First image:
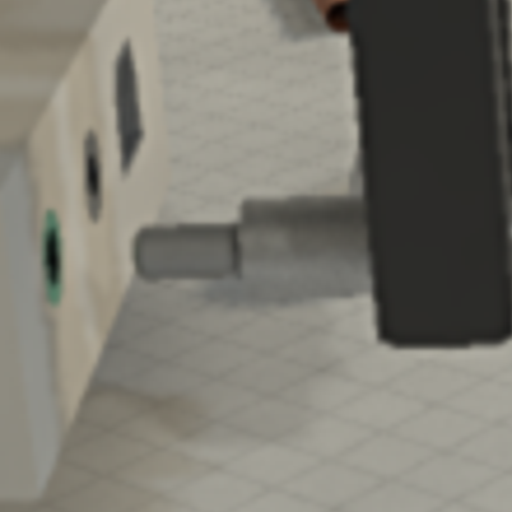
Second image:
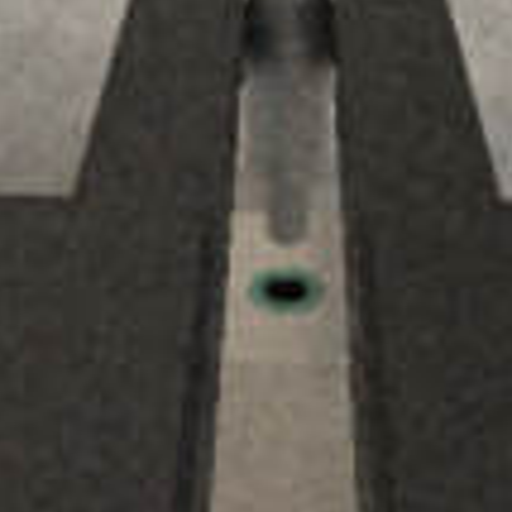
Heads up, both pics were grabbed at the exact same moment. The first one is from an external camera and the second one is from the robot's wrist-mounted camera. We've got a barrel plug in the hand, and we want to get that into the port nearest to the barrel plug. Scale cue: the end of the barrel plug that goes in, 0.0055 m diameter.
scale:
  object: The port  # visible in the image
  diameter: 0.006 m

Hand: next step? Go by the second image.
It's lined up and straight, so push it straight in.

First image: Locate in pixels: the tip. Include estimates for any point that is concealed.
(136, 253)

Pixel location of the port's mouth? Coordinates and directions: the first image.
(52, 257)

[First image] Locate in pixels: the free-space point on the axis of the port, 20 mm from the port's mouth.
(251, 249)

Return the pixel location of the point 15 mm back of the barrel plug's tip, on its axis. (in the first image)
(286, 247)

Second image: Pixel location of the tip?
(286, 237)

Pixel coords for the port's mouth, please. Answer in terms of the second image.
(286, 290)

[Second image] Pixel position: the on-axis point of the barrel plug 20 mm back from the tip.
(287, 99)

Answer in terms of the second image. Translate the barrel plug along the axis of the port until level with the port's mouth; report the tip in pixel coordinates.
(286, 290)

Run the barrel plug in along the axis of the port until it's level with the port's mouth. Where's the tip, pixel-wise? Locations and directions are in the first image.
(52, 257)
